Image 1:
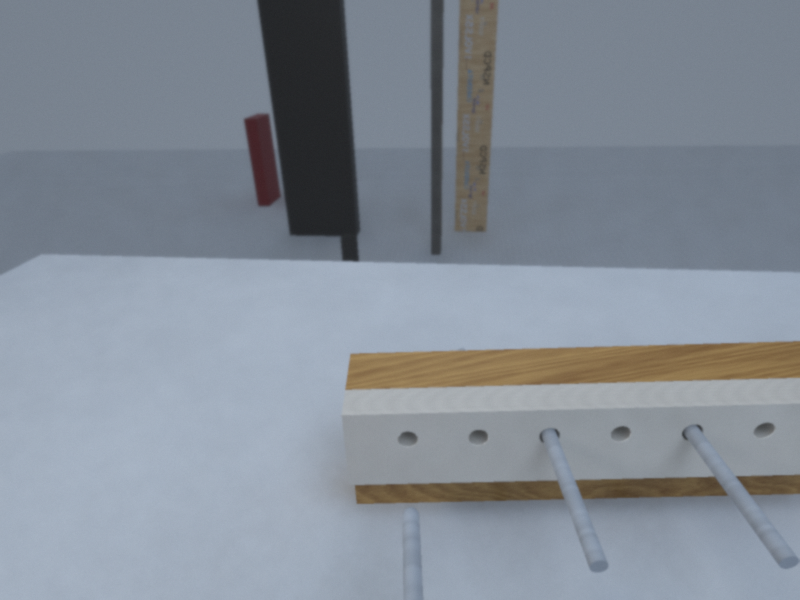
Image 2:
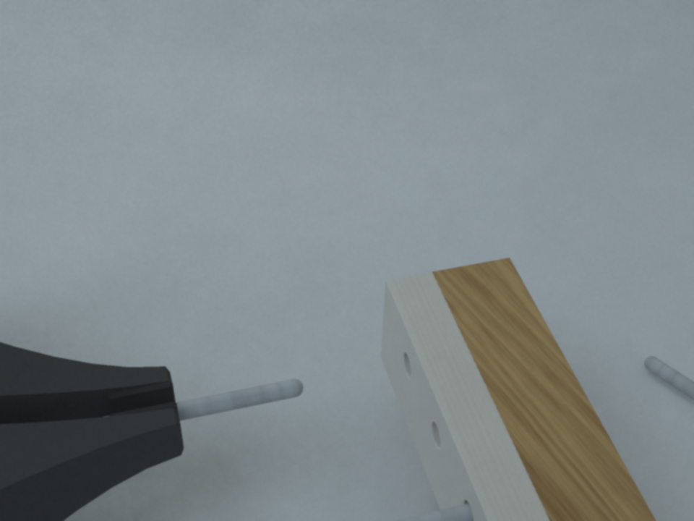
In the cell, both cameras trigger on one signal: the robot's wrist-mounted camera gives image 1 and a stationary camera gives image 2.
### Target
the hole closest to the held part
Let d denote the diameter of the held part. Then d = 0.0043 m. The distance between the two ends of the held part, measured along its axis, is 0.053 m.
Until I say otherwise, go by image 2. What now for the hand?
It's lined up and straight, so slide it straight in.
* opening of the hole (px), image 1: [407, 439]
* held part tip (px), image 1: [410, 509]
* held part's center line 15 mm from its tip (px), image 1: [412, 563]
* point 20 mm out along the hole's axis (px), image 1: [409, 493]
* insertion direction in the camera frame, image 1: [0.00, -0.47, 0.88]
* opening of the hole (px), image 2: [407, 365]
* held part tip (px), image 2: [303, 386]
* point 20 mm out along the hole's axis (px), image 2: [324, 381]
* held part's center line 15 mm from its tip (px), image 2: [239, 399]
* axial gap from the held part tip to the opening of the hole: 25.3 mm
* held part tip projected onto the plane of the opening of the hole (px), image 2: [407, 365]
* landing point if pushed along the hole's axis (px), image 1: [408, 439]
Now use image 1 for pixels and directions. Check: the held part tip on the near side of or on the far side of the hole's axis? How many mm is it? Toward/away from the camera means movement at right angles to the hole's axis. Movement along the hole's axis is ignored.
0.1 mm to the near side
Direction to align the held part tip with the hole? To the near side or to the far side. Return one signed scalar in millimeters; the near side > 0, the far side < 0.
-0.1
